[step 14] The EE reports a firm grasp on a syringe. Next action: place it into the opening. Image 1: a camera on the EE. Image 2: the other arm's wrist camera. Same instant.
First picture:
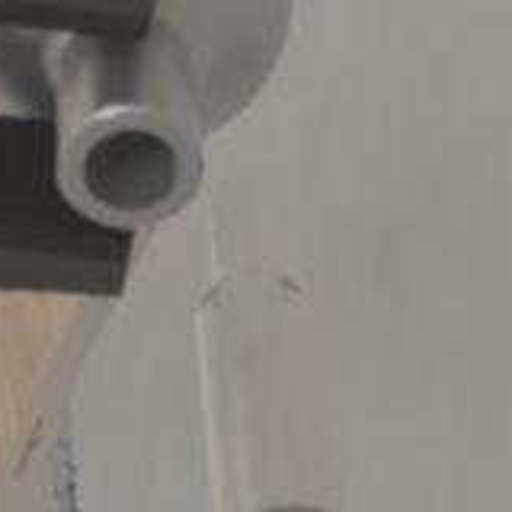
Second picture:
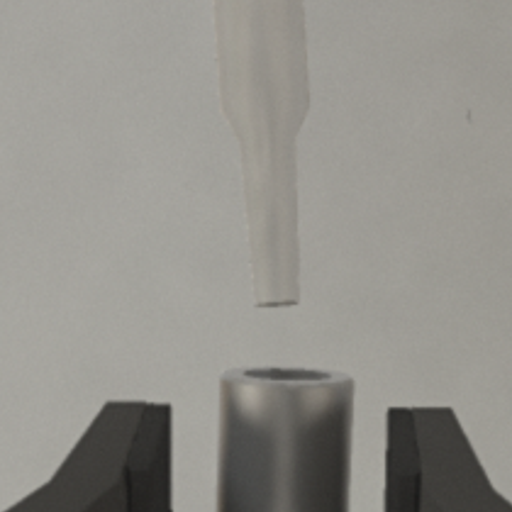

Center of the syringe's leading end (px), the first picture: [235, 199]
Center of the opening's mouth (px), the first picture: [131, 170]
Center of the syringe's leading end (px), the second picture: [277, 304]
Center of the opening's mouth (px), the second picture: [287, 374]
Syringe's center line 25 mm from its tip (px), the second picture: [261, 57]
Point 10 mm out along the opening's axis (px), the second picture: [290, 273]
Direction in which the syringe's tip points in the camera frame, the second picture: [0.05, 0.98, 0.18]
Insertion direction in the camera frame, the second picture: [-0.04, 0.99, 0.16]
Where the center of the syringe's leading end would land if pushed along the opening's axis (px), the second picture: [275, 362]
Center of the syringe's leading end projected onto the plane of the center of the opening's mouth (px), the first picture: [229, 162]

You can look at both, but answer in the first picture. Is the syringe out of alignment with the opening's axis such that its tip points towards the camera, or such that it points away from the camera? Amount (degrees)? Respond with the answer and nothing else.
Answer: Away, 5°

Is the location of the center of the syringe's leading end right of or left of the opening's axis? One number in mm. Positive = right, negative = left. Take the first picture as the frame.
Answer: +9.0

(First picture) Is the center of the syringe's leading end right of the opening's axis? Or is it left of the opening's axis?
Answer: Right
